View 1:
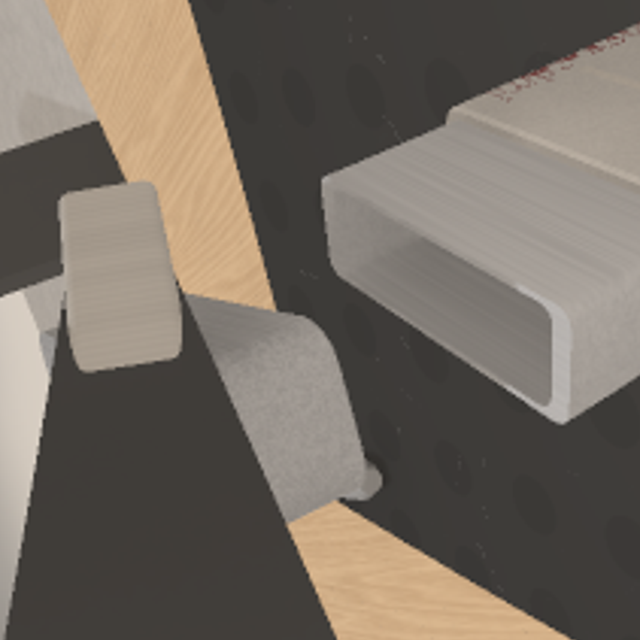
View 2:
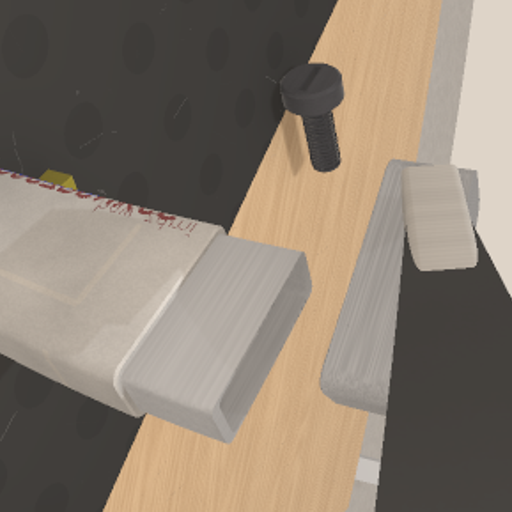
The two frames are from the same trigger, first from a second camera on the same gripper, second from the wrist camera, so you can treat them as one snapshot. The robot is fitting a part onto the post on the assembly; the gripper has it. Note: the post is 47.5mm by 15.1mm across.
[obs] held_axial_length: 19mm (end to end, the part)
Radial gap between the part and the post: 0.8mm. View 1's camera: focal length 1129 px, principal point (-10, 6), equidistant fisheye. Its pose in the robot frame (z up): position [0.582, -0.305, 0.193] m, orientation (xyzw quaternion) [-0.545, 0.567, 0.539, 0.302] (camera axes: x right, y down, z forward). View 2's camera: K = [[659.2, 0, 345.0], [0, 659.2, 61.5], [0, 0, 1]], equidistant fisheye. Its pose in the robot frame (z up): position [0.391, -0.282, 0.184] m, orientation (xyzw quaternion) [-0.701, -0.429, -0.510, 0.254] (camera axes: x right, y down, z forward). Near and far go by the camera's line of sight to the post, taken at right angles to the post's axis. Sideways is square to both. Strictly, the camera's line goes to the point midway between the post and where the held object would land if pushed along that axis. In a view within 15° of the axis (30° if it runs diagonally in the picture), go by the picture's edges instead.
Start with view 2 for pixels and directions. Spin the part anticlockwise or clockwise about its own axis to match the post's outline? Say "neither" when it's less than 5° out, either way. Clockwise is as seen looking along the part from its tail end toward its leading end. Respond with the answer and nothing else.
clockwise

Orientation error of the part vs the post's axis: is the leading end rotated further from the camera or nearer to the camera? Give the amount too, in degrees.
0°

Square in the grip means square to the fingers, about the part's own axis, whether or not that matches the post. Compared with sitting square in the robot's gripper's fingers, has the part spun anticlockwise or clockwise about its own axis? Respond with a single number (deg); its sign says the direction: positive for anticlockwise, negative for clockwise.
28

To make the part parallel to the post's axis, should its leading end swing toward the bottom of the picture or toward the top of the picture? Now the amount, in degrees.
1° down

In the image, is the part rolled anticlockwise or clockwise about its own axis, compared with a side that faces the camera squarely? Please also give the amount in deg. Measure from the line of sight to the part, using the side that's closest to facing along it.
18° clockwise

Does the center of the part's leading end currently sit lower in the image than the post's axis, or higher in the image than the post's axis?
higher

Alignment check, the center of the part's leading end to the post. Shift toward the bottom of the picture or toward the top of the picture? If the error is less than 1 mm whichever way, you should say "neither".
down
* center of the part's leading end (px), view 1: (247, 376)
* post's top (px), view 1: (433, 289)
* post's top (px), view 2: (268, 344)
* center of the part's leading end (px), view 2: (366, 280)
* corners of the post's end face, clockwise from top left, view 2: (304, 247), (313, 289), (229, 447), (210, 413)
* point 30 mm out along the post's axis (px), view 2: (399, 376)
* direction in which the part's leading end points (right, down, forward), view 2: [-0.93, -0.09, 0.35]
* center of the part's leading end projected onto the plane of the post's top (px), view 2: (285, 263)
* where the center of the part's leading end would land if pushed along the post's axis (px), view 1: (370, 320)

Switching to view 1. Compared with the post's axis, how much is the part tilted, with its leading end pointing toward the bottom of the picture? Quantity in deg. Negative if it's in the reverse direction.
0

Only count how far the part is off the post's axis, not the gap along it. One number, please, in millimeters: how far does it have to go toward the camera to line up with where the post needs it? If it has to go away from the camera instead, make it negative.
+18.7 mm

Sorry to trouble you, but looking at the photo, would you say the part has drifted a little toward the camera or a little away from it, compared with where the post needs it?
away
